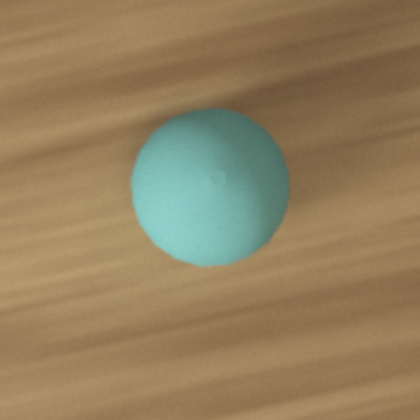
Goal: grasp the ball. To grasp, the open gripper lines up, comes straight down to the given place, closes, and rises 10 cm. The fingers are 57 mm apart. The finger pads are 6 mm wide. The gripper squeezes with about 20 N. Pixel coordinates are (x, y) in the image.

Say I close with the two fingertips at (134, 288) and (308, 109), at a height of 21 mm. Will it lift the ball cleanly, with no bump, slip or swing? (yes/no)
yes
